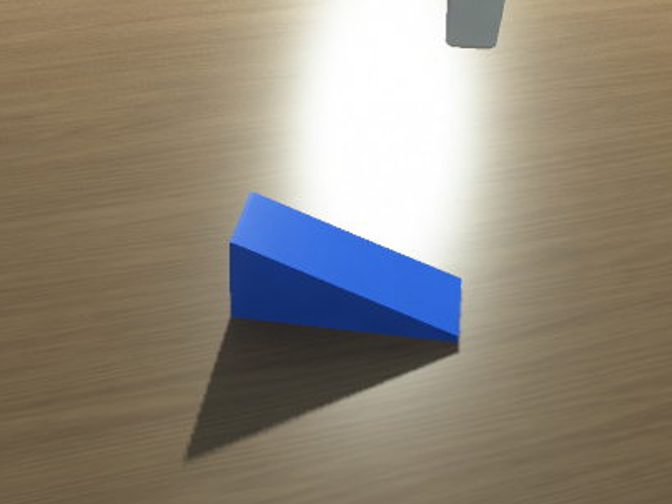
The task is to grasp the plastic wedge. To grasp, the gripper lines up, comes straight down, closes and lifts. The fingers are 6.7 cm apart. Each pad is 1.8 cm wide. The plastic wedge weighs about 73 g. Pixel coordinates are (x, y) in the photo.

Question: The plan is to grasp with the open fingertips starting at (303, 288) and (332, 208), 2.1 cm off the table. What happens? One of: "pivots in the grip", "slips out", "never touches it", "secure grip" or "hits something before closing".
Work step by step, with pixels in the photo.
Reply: Way in: clear.
The fingers overlap it by 0.8 cm from their tips.
Width at the pads: 4.2 cm
Once gripped, the pads press on it head-on.
Weight: about 73 g
Center of mass: (318, 272), 0.2 cm horizontally from the middle of where it's gripped
The pads can hold that.
Answer: secure grip
